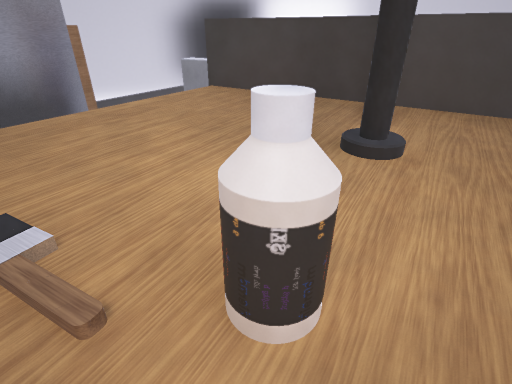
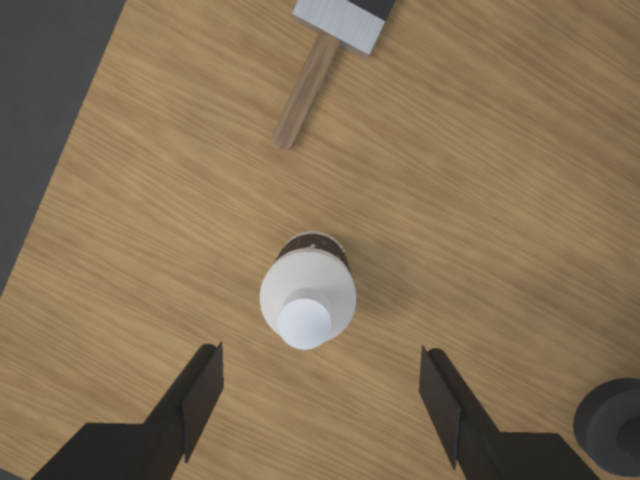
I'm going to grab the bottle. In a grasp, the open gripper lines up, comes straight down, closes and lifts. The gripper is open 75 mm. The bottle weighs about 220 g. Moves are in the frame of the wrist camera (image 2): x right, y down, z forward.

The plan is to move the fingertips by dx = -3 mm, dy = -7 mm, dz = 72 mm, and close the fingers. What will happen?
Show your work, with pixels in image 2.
Open fingertips: (251, 308) and (379, 311)
Their height above the table: 108 mm
Way in: clear.
The fingers overlap it by 23 mm from their tips.
Width at the pads: 29 mm
Once gripped, the pads press on it about 20° from head-on.
Weight: about 220 g
Center of mass: (310, 282), 1 mm horizontally from the middle of where it's gripped
The pads can hold that.
Answer: It's held firmly, and lifts cleanly.

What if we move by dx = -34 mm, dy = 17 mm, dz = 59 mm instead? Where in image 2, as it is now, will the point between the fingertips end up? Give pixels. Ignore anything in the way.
(259, 359)

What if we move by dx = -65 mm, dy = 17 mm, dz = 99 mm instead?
(222, 338)

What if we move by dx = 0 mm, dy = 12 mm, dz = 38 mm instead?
(320, 363)

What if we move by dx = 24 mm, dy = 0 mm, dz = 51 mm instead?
(366, 331)

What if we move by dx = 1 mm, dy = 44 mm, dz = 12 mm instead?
(323, 463)

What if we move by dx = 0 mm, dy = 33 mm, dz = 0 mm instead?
(321, 453)

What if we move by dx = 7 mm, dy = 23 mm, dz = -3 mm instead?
(340, 430)
